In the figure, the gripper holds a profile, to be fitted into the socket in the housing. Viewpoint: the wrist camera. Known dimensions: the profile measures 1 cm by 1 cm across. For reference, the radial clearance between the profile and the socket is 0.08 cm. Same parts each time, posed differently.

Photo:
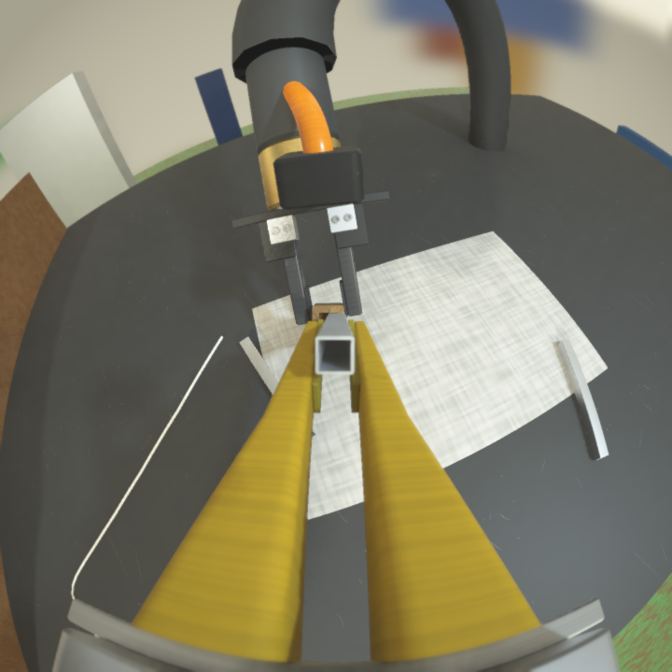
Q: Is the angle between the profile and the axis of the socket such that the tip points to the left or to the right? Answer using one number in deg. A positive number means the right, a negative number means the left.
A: 0

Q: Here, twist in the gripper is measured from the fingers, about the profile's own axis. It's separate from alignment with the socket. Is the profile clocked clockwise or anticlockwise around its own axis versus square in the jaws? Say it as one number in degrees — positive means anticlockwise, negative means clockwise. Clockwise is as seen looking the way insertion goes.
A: 0

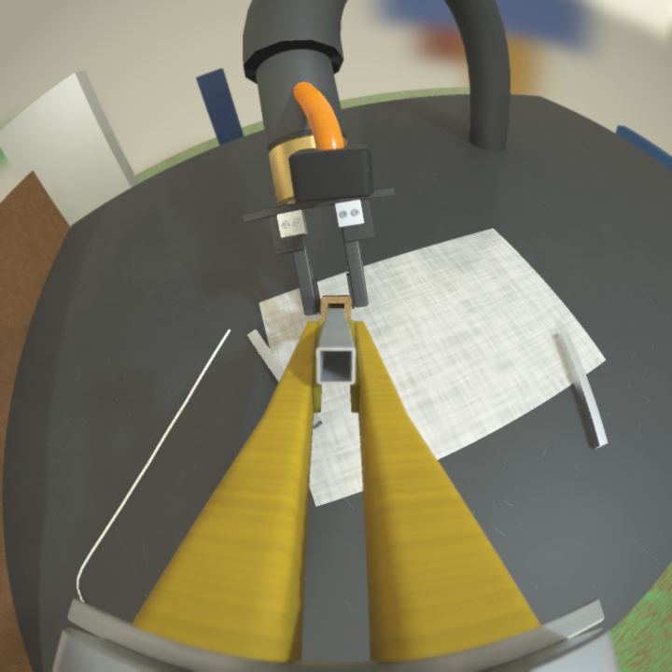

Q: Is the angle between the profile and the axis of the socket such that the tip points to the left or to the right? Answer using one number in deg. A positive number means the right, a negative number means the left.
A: 0

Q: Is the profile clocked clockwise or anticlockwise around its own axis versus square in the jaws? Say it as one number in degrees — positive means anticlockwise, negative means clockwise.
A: 0

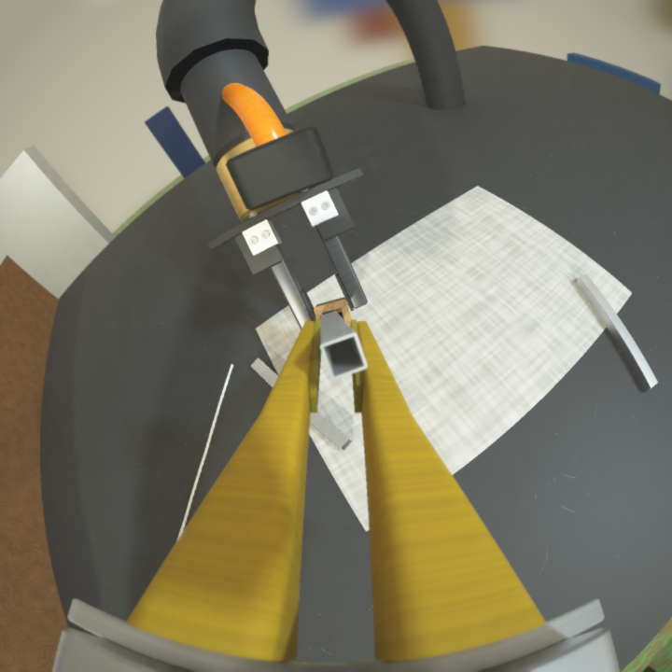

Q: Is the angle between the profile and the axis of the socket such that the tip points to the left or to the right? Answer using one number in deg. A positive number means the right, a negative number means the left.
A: -3

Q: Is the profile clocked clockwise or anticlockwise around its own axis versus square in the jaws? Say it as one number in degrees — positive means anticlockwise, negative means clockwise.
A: 19

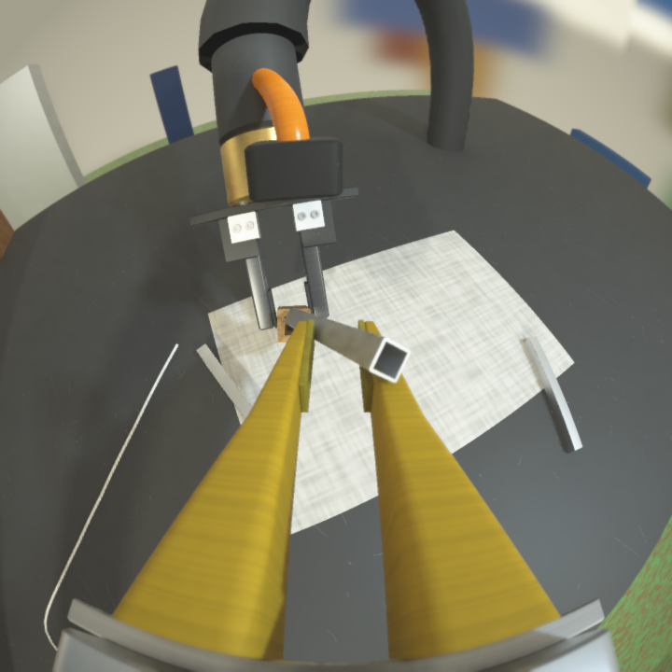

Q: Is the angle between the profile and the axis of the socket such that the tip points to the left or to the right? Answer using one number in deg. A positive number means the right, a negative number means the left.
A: -12

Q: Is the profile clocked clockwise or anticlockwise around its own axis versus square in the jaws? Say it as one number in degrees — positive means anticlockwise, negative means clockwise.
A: -28

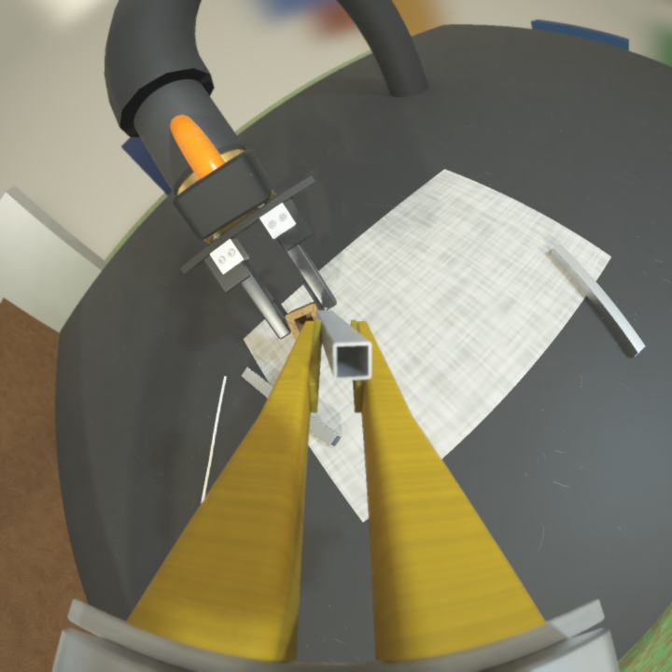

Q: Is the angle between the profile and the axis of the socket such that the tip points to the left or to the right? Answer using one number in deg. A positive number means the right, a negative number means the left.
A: -6

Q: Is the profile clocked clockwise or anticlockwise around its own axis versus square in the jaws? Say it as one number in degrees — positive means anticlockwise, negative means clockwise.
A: 1

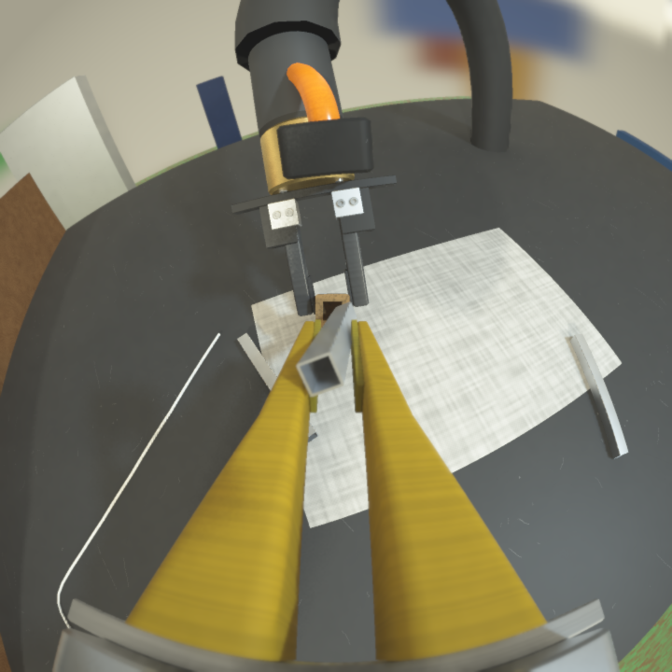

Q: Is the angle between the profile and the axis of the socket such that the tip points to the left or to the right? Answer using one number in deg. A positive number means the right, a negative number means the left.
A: 5

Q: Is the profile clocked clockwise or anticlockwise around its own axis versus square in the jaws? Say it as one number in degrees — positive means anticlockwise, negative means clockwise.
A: 23

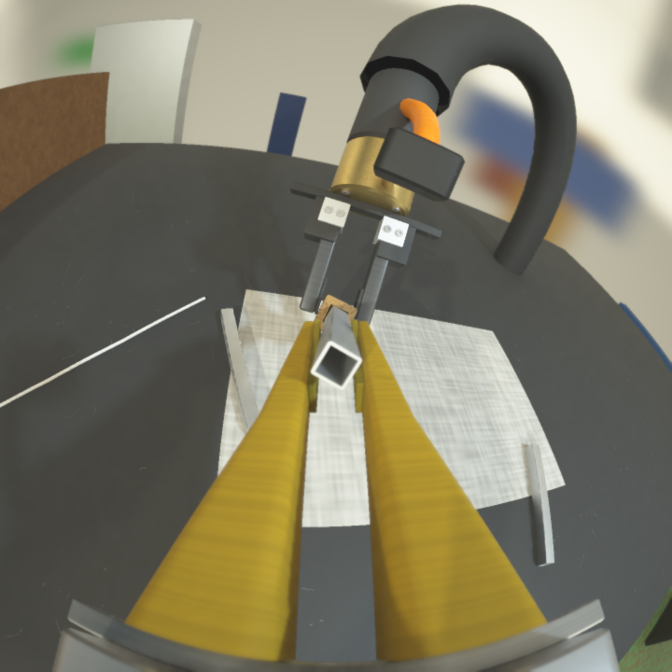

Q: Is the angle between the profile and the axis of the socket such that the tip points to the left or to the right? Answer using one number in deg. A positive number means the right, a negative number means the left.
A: 7

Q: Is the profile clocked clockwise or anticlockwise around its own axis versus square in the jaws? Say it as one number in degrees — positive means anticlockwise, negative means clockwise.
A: -31

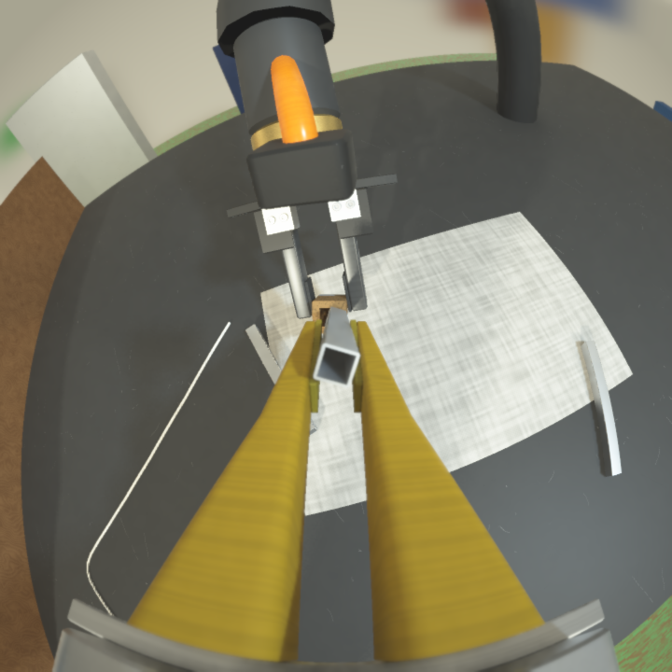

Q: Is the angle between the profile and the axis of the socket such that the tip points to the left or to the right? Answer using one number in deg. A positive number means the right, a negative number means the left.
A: -5

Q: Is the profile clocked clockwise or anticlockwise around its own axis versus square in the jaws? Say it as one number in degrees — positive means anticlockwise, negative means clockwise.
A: -17
